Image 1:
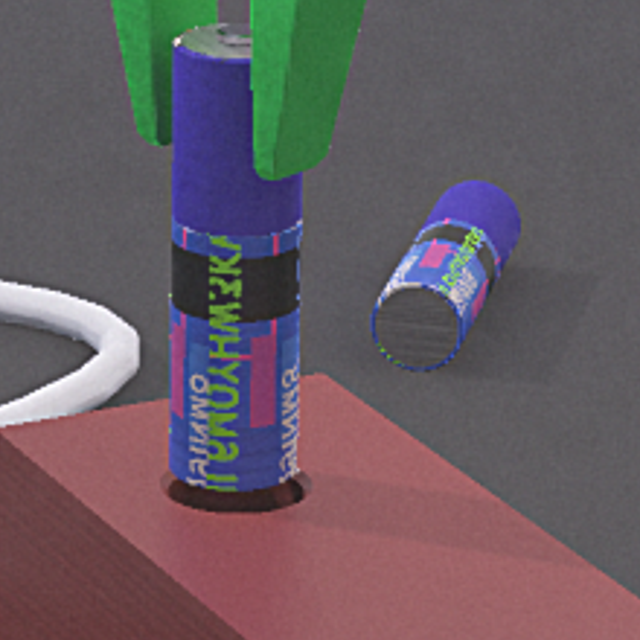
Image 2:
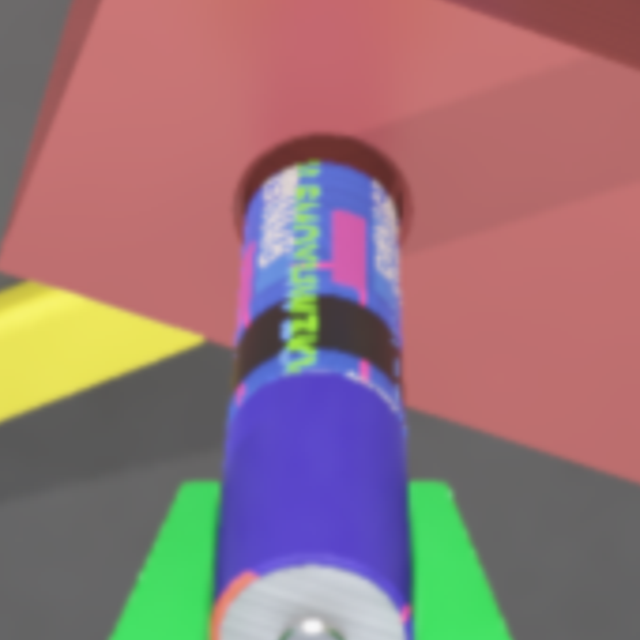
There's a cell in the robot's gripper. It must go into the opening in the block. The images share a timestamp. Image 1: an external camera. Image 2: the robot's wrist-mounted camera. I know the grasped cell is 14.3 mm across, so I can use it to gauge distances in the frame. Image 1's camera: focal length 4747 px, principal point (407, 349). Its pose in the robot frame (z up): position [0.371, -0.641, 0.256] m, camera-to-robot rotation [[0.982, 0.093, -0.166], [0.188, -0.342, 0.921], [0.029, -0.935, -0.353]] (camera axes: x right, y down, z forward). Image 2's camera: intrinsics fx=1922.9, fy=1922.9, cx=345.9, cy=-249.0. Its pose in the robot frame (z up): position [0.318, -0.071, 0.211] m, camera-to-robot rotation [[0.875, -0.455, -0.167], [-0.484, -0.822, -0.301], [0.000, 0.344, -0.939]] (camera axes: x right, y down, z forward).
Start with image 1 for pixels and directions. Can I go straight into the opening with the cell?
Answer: Yes. It's lined up and straight, so guide it straight in.
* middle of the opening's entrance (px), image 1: (236, 484)
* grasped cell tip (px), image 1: (232, 469)
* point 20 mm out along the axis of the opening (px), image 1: (239, 316)
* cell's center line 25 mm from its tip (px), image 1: (236, 258)
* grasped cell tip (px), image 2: (321, 227)
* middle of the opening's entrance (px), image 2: (322, 210)
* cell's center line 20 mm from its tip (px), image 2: (318, 363)
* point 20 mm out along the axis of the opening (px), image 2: (320, 344)
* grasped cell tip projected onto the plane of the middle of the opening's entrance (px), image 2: (321, 215)
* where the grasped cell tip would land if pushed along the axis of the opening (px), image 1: (232, 485)
